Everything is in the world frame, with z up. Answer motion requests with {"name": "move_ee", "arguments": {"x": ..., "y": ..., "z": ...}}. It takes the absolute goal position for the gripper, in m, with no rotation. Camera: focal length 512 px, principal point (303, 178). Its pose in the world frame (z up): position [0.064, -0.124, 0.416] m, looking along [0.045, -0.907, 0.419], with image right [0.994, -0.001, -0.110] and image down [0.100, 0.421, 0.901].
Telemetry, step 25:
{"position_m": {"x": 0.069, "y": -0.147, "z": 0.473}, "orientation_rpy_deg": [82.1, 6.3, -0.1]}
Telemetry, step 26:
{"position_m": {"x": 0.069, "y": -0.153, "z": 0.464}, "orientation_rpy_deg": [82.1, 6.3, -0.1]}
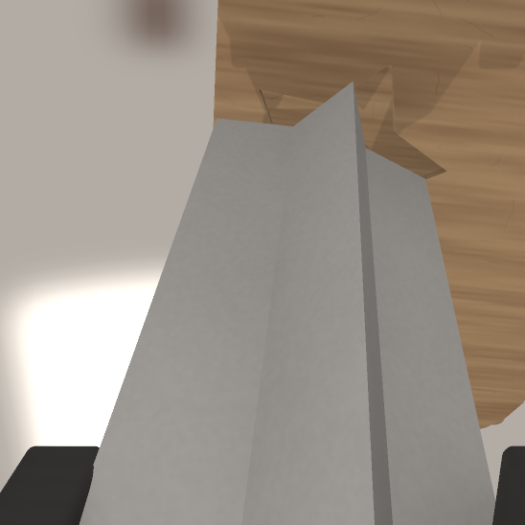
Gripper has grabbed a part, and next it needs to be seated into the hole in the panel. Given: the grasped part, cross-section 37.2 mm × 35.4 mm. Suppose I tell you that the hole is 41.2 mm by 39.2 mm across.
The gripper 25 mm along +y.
{"name": "move_ee", "arguments": {"x": 0.069, "y": -0.128, "z": 0.464}}
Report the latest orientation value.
[82.1, 6.3, -0.1]
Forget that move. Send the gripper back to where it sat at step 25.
{"name": "move_ee", "arguments": {"x": 0.069, "y": -0.147, "z": 0.473}}
